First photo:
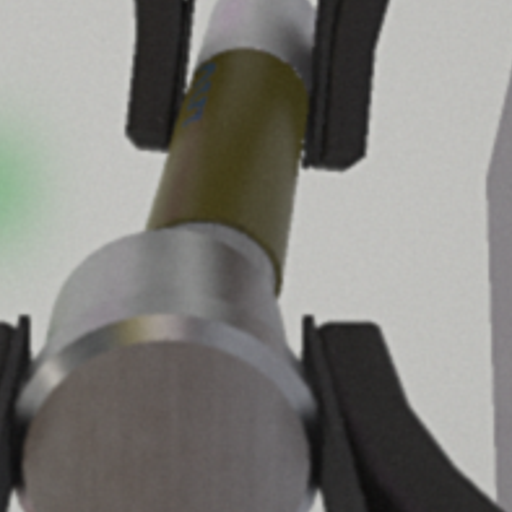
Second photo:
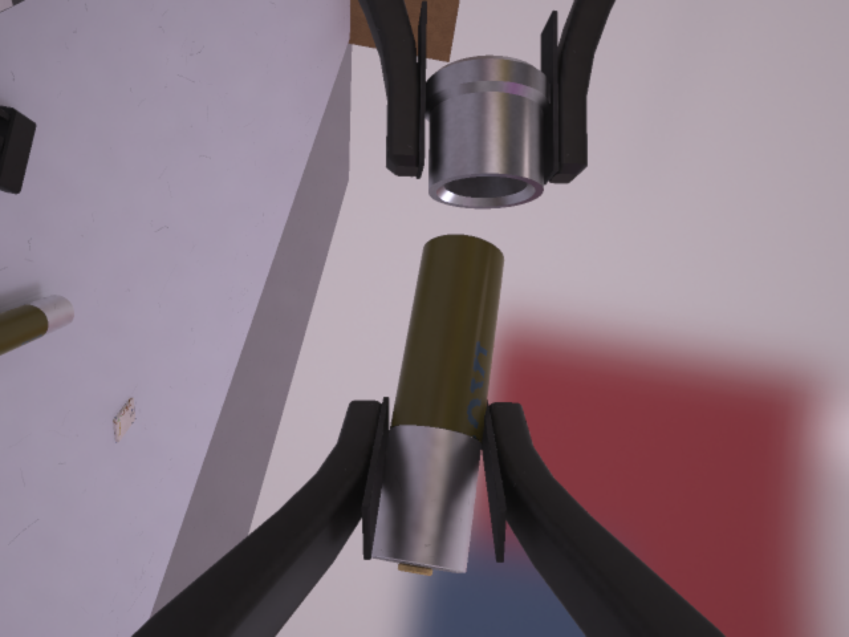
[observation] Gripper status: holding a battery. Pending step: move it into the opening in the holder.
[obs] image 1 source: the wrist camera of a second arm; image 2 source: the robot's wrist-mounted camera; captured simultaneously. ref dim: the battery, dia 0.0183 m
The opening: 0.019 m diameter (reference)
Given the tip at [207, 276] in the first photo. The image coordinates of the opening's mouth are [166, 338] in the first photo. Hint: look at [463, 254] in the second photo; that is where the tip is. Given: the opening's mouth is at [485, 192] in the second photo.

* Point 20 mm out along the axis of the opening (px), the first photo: [166, 266]
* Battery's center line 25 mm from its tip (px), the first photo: [233, 162]
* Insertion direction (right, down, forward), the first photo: [0.00, 0.32, -0.95]
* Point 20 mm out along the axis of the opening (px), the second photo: [485, 279]
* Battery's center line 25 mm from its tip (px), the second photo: [447, 359]
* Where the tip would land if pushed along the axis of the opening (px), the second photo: [464, 190]
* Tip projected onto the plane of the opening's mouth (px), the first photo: [212, 331]

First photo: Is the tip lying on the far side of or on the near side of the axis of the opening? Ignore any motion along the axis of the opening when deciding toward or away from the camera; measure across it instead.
Near side

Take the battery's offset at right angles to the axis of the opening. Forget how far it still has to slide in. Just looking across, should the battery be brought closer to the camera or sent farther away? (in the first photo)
farther away

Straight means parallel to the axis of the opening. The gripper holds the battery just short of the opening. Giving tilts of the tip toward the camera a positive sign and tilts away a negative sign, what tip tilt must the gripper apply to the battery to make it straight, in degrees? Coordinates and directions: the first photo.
+16°

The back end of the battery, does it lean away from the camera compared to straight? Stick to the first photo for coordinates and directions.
No

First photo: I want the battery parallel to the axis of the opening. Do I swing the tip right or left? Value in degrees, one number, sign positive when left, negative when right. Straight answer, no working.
-11

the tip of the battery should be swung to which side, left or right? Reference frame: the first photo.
right
